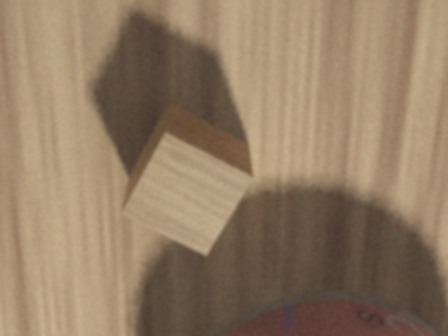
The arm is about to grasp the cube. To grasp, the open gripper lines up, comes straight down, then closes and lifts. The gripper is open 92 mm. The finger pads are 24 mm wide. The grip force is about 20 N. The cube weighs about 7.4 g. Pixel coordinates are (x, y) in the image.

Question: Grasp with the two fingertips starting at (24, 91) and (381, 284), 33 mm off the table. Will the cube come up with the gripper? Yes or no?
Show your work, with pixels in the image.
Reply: Way in: clear.
Between the pads: nothing. They close 10 mm short of it.
Answer: No
